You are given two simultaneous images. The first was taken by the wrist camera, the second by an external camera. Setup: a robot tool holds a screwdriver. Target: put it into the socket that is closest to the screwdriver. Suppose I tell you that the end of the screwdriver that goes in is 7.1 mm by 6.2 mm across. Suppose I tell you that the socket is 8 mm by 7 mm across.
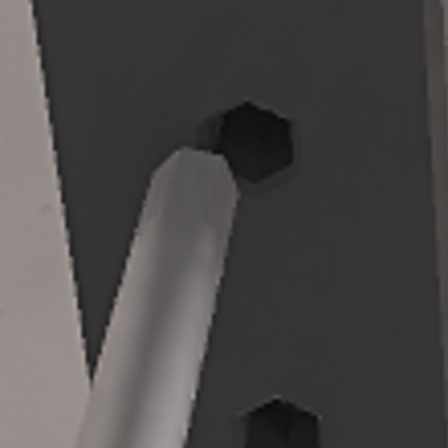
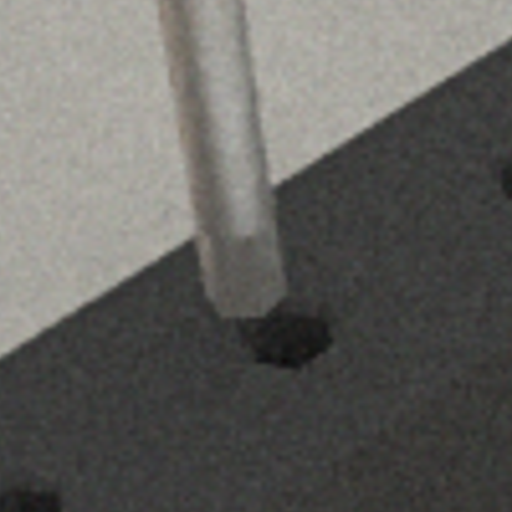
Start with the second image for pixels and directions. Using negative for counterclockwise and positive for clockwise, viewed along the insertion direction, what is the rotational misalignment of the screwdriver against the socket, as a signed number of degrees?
-14°
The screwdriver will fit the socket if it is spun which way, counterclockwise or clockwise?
clockwise
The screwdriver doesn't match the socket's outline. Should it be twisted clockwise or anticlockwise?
clockwise
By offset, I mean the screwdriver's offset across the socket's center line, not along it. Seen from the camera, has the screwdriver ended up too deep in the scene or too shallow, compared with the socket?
Too deep
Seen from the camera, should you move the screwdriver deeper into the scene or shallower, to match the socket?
Shallower
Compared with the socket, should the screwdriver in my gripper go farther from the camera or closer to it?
It should go closer to the camera.
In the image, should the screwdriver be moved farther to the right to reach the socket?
Yes
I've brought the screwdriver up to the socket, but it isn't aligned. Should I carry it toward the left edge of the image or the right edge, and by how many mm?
The right edge, 3.4 mm
